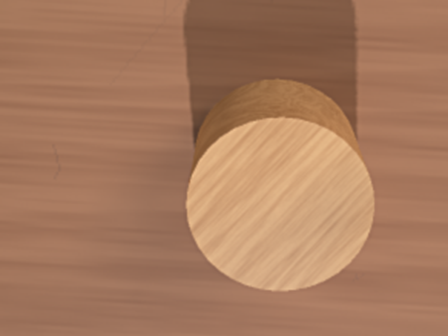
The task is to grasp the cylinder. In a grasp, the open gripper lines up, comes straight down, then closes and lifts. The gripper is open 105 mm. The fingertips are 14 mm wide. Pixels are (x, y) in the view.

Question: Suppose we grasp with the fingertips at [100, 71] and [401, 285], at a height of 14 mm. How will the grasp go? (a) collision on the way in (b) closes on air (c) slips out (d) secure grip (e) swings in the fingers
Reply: d
